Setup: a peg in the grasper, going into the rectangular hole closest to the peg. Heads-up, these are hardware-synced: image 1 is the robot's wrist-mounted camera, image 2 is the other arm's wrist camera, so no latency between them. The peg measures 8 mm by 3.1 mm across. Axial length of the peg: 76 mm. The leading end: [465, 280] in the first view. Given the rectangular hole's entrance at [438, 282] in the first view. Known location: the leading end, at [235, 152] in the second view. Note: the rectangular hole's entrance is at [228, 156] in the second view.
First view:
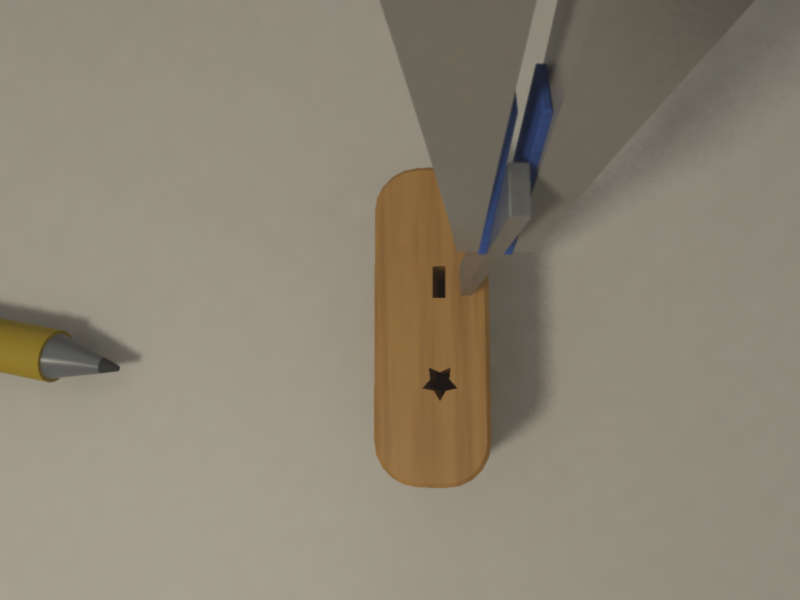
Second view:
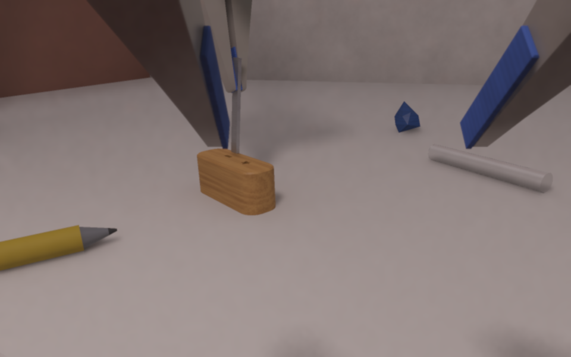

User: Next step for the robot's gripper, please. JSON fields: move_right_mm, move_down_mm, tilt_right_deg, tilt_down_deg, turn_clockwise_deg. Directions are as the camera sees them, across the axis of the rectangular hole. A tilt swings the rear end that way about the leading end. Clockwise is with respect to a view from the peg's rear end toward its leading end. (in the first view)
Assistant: {"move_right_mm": -6.9, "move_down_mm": 0.1, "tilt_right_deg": -7, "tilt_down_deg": 1, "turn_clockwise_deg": 0}
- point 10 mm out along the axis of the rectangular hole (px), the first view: [436, 275]
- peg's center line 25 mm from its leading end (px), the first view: [477, 261]
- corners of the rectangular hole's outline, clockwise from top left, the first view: [432, 266], [445, 266], [445, 297], [432, 298]
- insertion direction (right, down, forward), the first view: [0.12, 0.12, 0.98]
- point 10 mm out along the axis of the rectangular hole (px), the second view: [227, 144]
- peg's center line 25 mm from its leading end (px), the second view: [235, 122]
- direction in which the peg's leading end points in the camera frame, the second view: [-0.05, 0.97, 0.24]
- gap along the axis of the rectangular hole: 2 mm
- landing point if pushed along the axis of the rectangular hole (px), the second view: [235, 154]
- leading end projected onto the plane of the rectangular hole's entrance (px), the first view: [465, 281]
